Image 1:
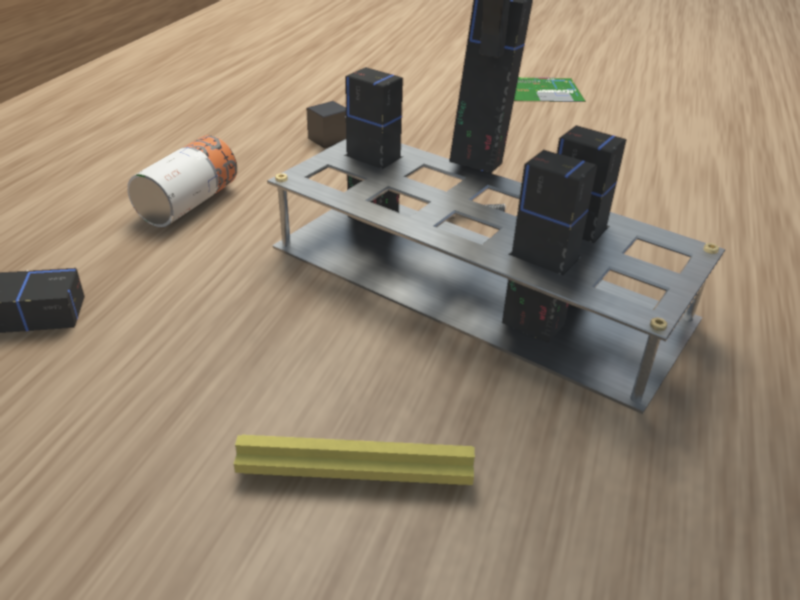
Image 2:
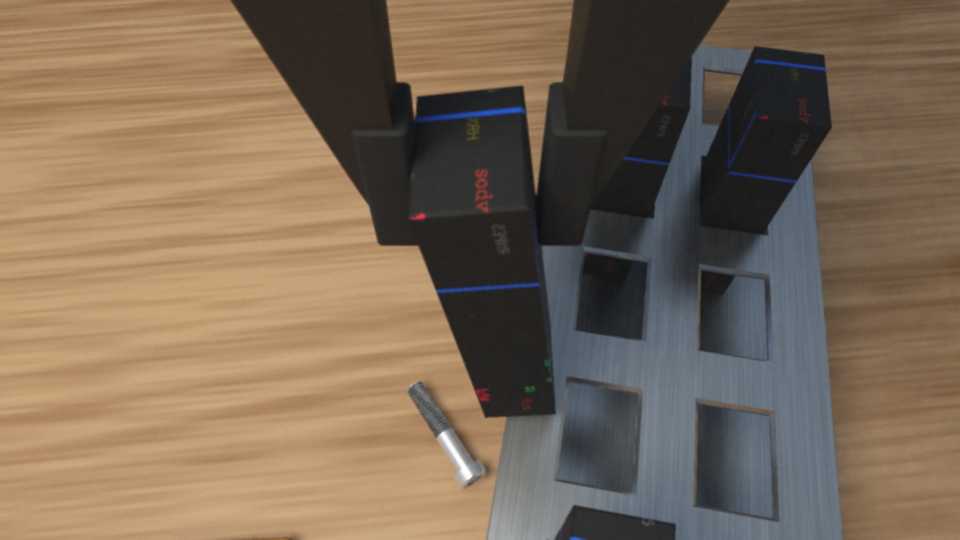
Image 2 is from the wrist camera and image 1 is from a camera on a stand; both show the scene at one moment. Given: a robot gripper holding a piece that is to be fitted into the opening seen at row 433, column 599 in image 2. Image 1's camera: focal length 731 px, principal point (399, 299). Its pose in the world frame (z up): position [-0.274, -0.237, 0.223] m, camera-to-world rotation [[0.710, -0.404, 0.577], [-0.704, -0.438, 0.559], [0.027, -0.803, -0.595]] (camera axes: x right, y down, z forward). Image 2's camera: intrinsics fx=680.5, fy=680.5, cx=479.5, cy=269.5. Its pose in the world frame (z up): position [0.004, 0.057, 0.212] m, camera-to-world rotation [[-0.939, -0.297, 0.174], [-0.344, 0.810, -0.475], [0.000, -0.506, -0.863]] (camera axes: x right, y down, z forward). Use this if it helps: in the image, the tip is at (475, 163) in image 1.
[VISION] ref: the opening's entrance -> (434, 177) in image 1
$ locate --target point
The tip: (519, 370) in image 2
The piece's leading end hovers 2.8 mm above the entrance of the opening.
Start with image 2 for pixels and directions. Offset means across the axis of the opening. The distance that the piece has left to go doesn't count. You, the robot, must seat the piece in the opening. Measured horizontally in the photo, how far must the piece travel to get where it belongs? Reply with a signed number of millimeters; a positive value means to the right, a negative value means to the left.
+24 mm

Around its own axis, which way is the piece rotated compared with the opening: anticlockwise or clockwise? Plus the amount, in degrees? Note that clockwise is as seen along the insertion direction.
Anticlockwise, 10°

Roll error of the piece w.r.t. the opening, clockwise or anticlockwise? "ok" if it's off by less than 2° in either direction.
Anticlockwise

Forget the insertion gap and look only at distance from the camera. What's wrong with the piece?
Too far from the camera.

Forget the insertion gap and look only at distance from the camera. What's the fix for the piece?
Move it toward the camera.

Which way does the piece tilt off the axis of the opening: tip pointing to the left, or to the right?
Right
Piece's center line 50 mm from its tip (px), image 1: (491, 71)
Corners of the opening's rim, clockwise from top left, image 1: (405, 176), (424, 164), (464, 177), (445, 190)
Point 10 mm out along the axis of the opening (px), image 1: (435, 160)
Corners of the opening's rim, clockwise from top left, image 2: (569, 379), (639, 391), (633, 491), (557, 477)
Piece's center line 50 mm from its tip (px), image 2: (496, 269)
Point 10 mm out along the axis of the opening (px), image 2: (606, 420)
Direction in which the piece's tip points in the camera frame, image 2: [0.14, 0.52, 0.84]
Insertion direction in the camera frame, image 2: [0.00, 0.51, 0.86]
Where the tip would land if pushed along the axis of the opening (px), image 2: (518, 374)
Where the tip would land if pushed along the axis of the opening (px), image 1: (475, 168)

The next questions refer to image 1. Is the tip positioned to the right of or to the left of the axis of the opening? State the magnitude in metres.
Right, 0.022 m

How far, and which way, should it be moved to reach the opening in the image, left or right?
22 mm left
